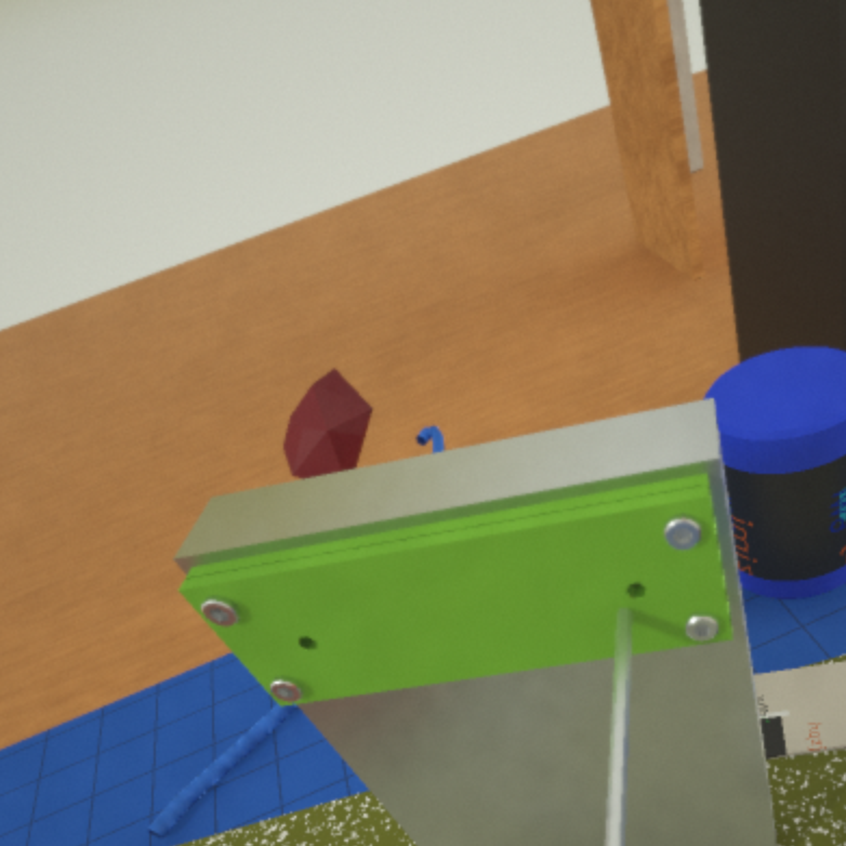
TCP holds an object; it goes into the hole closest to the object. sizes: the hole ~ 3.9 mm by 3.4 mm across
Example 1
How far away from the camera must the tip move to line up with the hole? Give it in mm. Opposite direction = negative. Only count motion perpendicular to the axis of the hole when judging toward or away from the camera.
-5.3
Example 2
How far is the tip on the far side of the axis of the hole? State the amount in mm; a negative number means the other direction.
5.3
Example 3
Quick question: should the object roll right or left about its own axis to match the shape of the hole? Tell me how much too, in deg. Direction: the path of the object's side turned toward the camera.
Can't tell exactly from this view: probably between 30° left and 10° right. A closer look or another angle would help.
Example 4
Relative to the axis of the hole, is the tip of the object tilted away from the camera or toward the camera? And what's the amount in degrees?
0°
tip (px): (624, 612)
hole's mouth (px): (636, 590)
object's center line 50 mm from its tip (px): (615, 829)
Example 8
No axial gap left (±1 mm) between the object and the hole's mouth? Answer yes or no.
yes
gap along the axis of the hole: 0.1 mm
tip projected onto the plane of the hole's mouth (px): (624, 612)
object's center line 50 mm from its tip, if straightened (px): (615, 829)
